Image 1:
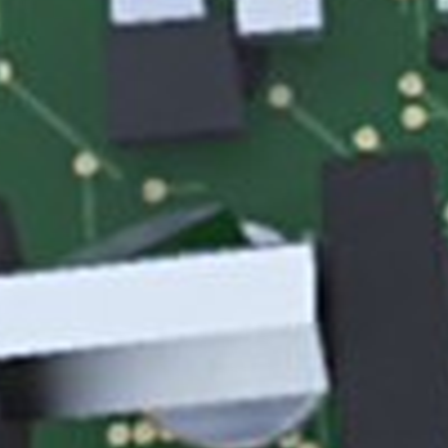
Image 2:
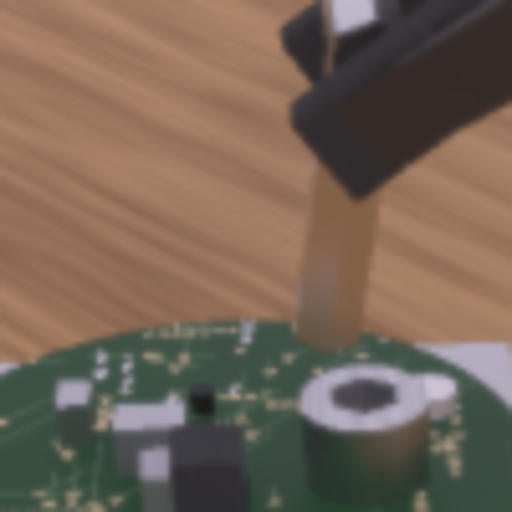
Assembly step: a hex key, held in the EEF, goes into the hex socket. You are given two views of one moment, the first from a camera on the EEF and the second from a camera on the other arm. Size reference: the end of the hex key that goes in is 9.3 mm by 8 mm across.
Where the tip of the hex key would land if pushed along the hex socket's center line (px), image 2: [328, 398]

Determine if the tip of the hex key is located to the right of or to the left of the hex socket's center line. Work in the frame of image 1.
Left

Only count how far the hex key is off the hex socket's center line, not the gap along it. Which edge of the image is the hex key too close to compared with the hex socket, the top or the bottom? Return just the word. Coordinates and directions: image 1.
top

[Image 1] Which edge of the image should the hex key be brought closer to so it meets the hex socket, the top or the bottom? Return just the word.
bottom
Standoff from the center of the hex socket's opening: 9.2 mm
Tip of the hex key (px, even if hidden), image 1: [203, 264]
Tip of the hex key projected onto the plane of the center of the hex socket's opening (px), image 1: [214, 272]

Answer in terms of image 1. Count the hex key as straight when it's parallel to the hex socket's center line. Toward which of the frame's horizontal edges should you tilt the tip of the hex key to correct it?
Toward the bottom edge
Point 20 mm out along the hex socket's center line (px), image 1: [198, 320]
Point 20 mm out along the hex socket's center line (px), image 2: [357, 255]
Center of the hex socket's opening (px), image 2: [364, 395]
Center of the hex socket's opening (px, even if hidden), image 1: [224, 334]
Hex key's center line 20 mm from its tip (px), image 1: [149, 296]
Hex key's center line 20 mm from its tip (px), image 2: [344, 196]
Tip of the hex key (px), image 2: [325, 336]

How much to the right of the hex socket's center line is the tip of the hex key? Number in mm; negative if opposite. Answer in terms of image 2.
-4.6

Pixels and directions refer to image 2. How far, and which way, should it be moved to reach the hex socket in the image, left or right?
4.6 mm right
